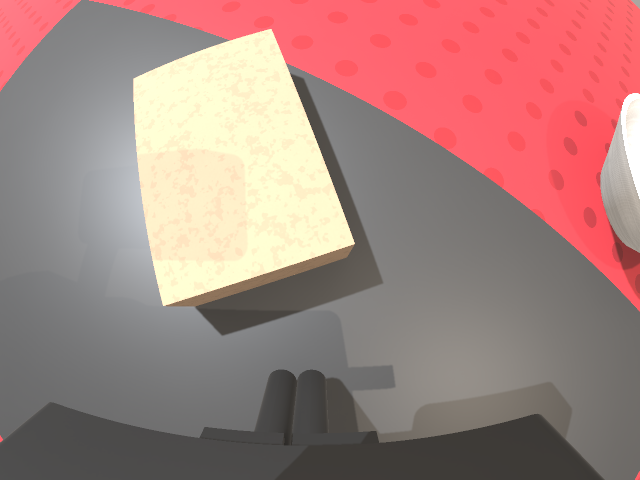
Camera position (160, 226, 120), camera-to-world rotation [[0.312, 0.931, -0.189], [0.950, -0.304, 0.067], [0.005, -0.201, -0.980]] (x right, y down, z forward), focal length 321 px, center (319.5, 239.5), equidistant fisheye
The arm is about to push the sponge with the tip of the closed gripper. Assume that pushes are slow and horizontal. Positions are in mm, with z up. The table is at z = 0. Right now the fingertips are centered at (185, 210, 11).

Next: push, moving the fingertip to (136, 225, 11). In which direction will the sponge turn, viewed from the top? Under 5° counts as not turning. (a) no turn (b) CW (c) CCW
c

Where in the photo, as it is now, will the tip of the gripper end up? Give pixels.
(294, 240)

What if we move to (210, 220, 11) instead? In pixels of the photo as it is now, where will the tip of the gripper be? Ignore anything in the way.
(347, 440)

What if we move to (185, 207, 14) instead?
(287, 391)

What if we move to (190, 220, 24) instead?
(330, 403)

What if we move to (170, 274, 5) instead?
(447, 288)

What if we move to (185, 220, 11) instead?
(325, 379)

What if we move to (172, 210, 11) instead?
(285, 351)

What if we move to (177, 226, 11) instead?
(333, 353)
